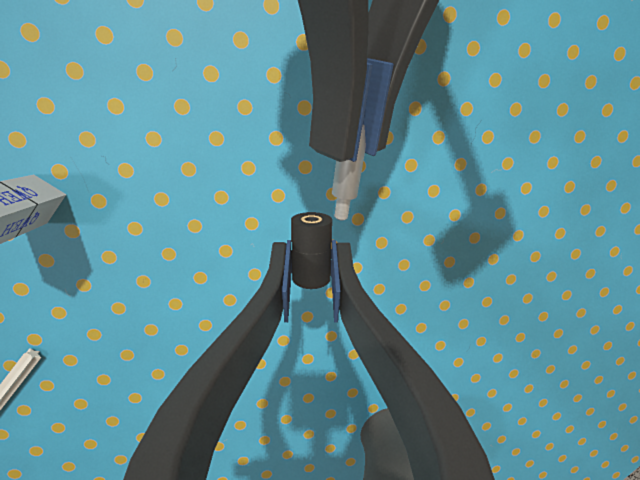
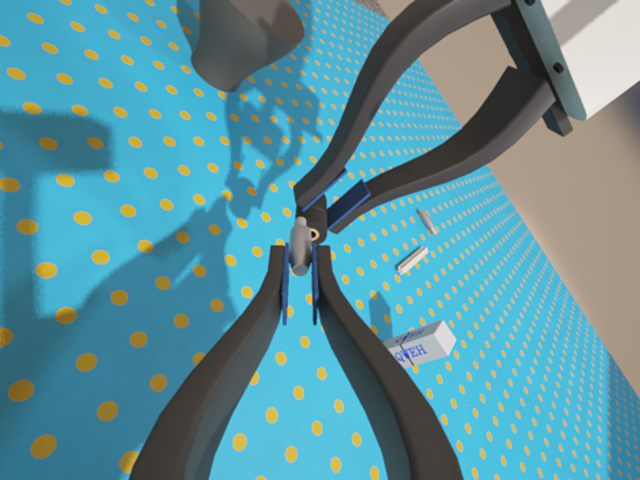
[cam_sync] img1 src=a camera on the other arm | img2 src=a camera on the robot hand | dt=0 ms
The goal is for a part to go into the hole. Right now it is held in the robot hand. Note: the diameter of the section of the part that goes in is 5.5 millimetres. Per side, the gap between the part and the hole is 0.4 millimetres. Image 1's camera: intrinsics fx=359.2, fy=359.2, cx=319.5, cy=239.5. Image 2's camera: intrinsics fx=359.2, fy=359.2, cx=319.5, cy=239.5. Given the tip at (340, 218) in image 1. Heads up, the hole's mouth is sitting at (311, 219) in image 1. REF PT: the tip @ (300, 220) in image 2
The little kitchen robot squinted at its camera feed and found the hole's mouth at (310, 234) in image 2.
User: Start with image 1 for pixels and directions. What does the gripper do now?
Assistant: Swing the part's tail end 5° to the left and 8° further from the camera, pivoting on its tip. Move the part 12 mm to the left and 4 mm further from the camera. Then guide it straight in.
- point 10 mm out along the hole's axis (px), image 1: (311, 196)
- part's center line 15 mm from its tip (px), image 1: (346, 184)
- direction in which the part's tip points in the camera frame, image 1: [-0.10, 0.84, 0.53]
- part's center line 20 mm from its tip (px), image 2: (300, 244)
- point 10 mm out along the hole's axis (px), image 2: (310, 248)
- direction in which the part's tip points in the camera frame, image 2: [-0.04, -0.59, 0.81]
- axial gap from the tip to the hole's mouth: 2 mm
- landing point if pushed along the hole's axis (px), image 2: (300, 217)
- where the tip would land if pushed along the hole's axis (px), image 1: (340, 223)
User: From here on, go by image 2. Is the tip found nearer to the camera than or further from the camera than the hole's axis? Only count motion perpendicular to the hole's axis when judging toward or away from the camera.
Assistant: nearer
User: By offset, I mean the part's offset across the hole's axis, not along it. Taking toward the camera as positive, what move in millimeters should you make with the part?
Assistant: -12 mm
